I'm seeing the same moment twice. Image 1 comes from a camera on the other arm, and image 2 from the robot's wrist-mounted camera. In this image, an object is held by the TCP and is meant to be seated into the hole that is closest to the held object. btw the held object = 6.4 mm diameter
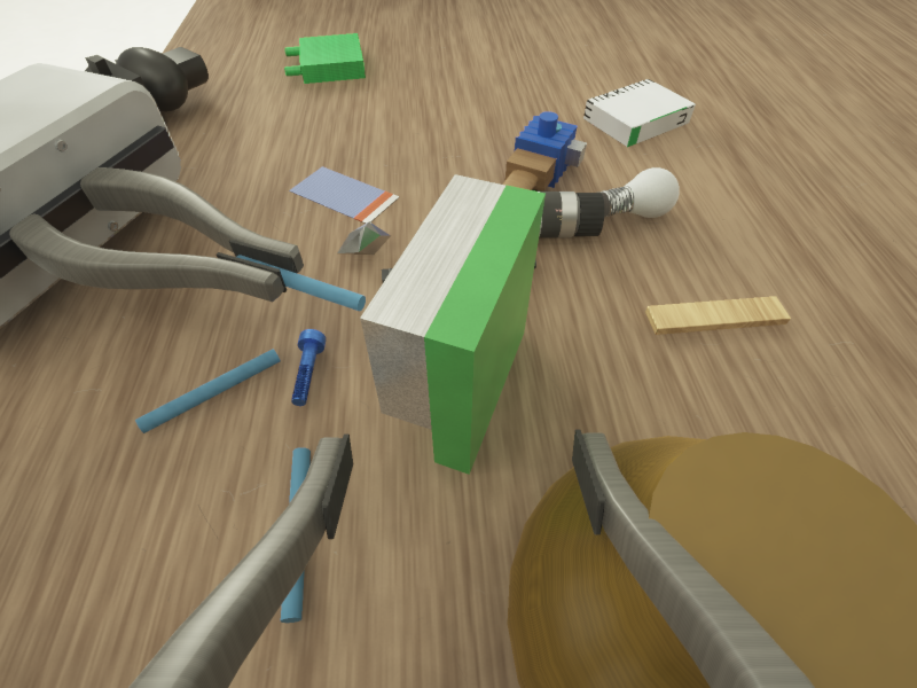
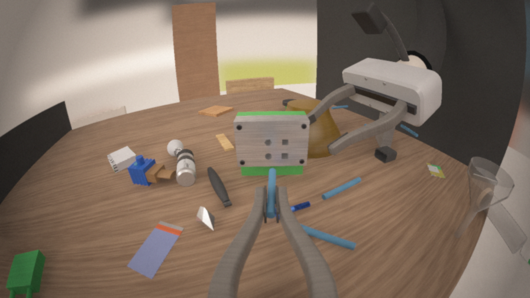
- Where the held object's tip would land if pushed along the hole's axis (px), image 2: (272,158)
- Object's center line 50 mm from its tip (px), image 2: (271,207)
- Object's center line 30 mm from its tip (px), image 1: (296,281)
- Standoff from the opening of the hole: 25.0 mm

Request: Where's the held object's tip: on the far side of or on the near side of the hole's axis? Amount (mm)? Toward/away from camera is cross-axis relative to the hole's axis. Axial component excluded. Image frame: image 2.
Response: Far side, 1.9 mm

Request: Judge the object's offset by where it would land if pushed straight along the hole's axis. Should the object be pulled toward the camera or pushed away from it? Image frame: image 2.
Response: pulled
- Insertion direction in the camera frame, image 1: [0.94, 0.27, -0.22]

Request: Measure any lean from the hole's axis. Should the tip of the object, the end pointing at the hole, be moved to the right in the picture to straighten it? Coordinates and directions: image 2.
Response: No
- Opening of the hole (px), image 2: (268,156)
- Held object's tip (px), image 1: (361,303)
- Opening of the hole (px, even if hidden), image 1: (424,310)
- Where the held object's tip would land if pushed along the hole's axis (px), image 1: (420,320)
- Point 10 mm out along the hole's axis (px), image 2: (268,161)
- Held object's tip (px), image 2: (272,171)
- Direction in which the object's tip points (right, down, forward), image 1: [0.92, 0.31, -0.23]
